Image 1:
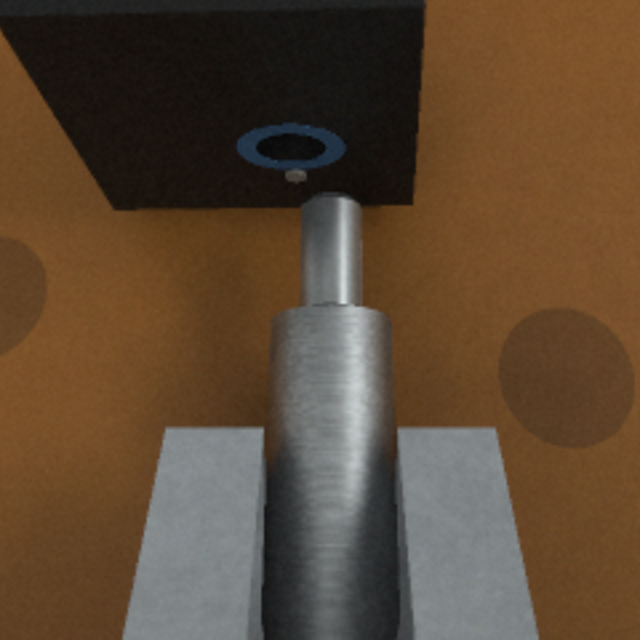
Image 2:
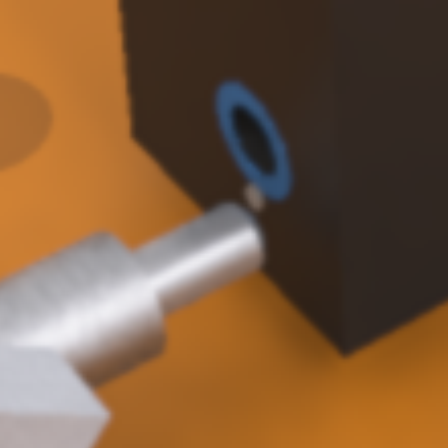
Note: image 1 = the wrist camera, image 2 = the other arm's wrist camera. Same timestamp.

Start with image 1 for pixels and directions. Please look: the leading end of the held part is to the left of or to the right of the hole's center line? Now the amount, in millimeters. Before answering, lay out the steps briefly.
Tip at (331, 200), hole at (291, 147)
Gap along the axis ≈ 2.9 mm
Pushed straight in, it lands at (331, 170)
Its miss has a component of 40.3 px to the right
Scale that way ≈ 11.04 px/mm
Offset = 40.3 / 11.04 = 3.7 mm
So: right, 3.7 mm
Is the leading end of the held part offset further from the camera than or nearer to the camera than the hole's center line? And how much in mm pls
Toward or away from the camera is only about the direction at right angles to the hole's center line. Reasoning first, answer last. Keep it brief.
Image 1: tip at (331, 200), hole at (291, 147)
Image 2: tip at (250, 231), hole at (253, 140)
Let g be the gap along the axis, d the offset away from image 1's camera, and s the offset to the right in image 1
s ≈ 3.7 mm
In image 1 it looks 4.6 mm out along the axis: 0.91 g + 0.41 d - 0.01 s = 4.6
In image 2 it looks 6.0 mm across the axis (down is positive): 0.61 d + 0.79 s = 6.0
Solving: g = 2.8 mm, d = 5.0 mm
So: further, 5.0 mm
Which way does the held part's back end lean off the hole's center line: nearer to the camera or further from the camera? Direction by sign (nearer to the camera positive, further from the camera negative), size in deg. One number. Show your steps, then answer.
If it were straight, the held part would be seen about 69° from end-on
It's seen about 68° from end-on
Its back end leans 69 - 68 = 1° nearer to the camera, so its tip points further from the camera
So: 1
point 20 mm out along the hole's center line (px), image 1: (285, 385)
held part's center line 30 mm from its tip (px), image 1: (330, 578)
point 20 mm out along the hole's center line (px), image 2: (28, 255)
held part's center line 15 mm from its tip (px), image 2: (82, 317)
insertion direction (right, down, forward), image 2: [0.84, -0.39, 0.39]
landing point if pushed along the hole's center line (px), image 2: (281, 215)
